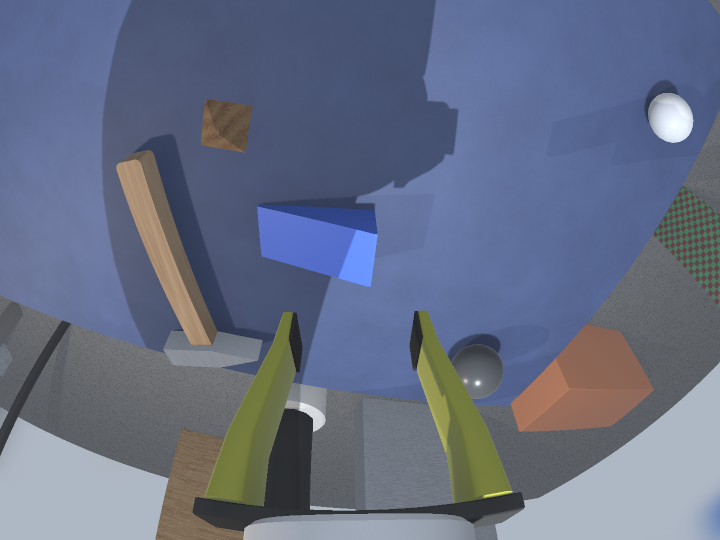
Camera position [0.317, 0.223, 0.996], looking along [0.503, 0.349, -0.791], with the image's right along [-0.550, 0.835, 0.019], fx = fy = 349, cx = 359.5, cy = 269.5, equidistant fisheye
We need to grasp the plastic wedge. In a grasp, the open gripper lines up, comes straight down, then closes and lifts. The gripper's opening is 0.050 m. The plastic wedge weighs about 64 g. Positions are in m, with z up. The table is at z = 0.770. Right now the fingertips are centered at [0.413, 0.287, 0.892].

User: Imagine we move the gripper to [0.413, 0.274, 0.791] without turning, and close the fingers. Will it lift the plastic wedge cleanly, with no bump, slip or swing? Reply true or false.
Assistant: false

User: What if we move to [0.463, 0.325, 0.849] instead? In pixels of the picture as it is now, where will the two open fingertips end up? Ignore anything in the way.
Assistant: [324, 346] and [400, 345]

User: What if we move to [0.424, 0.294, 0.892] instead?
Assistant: [303, 349] and [408, 347]

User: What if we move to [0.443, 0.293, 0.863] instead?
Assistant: [290, 326] and [379, 325]

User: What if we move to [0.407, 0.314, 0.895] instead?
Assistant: [358, 349] and [463, 345]
